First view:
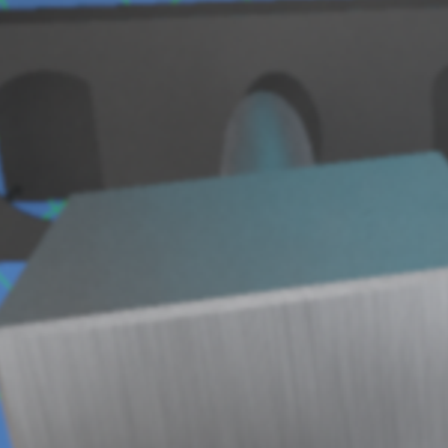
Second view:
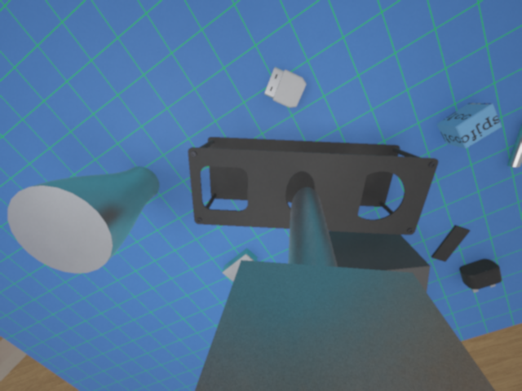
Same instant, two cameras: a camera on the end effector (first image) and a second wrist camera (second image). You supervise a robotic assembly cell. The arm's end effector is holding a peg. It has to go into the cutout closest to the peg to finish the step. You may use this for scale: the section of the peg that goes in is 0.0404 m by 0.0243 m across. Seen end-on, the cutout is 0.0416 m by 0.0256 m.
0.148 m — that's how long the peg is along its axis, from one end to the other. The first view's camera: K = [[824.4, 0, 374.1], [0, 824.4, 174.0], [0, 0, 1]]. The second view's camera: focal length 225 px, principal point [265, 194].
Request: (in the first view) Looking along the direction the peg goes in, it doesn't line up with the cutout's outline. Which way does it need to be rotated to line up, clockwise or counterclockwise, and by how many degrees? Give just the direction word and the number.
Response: clockwise 2.8
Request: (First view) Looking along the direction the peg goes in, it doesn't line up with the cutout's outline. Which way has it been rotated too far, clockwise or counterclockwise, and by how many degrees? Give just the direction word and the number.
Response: counterclockwise 2.8
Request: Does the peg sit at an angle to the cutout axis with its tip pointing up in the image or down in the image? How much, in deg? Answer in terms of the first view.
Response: up, 0.6°
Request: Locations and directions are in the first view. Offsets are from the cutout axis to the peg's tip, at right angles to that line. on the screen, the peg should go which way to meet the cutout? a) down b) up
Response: a
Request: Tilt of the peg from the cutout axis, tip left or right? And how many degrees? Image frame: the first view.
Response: left, 5.3°
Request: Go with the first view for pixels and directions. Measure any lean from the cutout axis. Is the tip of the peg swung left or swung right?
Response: It's swung left.
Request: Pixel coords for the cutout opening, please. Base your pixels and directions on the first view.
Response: [279, 138]
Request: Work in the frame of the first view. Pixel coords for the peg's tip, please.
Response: [268, 160]
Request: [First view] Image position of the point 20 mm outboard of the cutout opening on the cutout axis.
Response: [275, 154]
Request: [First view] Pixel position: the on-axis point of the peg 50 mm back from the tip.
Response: [272, 221]
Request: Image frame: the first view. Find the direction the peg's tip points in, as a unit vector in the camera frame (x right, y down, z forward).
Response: [-0.14, -0.29, 0.95]
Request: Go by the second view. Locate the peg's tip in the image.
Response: [305, 210]
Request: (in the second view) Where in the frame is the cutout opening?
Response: [300, 193]
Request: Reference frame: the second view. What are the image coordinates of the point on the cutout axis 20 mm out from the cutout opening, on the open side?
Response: [302, 202]
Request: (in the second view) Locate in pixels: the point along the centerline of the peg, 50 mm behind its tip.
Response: [309, 245]
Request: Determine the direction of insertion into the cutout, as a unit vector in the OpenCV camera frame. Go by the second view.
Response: [0.03, -0.38, 0.92]
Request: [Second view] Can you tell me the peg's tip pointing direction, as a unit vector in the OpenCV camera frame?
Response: [0.12, -0.36, 0.92]
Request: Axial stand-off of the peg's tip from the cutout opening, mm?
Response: 32.0 mm
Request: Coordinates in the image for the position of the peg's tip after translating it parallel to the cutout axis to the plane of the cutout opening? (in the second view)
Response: [301, 194]
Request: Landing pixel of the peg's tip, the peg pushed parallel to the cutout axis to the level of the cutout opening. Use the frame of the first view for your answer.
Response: [275, 133]
